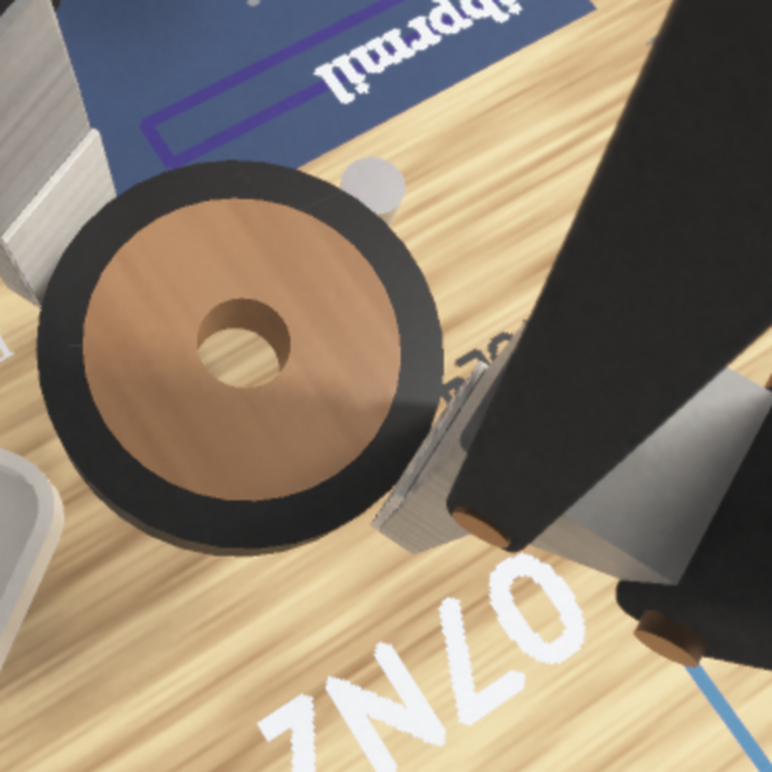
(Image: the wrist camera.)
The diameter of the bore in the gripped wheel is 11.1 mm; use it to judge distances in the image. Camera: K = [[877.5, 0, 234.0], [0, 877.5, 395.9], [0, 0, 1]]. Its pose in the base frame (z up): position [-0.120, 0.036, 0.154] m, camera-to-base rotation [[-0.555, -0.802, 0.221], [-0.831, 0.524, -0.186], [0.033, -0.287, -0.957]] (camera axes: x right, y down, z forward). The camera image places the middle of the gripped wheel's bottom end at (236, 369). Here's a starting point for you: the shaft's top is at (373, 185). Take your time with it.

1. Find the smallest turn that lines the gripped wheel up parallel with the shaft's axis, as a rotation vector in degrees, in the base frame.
[-2, 2, 0]
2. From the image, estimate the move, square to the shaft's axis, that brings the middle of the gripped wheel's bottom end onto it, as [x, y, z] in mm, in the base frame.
[13.0, -32.2, 0.0]
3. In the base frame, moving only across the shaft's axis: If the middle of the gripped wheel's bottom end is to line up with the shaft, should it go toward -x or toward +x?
+x
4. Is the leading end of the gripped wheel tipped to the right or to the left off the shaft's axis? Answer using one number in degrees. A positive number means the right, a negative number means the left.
-3
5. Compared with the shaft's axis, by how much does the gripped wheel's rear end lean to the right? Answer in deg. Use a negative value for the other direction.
3
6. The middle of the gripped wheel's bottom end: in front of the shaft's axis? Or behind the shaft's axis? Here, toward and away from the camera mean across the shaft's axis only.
in front
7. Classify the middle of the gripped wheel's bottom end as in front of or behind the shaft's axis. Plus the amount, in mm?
in front, 32.8 mm
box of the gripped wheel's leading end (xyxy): [48, 201, 419, 556]
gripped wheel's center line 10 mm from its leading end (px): (243, 343)
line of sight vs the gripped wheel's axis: 18°
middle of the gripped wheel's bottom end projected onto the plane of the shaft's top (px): (235, 375)
